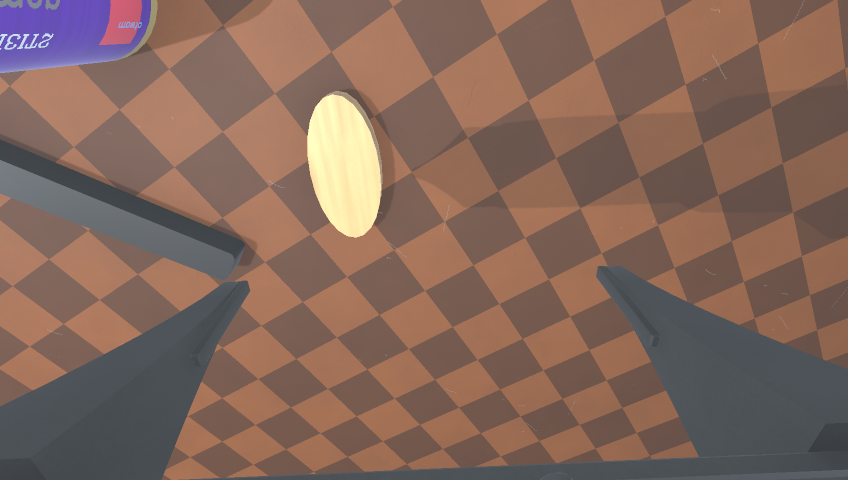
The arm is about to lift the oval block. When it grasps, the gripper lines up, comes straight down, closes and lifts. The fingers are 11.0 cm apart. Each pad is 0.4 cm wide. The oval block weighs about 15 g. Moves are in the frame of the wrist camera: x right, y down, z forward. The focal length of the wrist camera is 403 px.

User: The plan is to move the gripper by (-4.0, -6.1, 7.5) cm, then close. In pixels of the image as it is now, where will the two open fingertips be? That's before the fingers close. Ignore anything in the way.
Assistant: (234, 146) and (453, 138)

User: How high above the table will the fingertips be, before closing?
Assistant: 0.6 cm

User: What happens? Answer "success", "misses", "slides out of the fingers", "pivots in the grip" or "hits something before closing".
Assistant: success

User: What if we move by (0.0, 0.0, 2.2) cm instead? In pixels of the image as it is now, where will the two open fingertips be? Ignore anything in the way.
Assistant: (274, 278) and (571, 266)

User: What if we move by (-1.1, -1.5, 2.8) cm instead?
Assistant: (253, 239) and (537, 227)

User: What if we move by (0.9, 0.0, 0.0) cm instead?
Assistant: (278, 285) and (625, 270)

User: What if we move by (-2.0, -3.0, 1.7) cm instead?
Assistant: (212, 197) and (519, 185)

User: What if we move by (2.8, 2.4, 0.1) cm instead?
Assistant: (338, 361) and (683, 347)

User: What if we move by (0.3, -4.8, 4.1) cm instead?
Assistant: (299, 159) and (561, 149)

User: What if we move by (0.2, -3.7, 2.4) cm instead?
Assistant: (282, 179) and (574, 168)
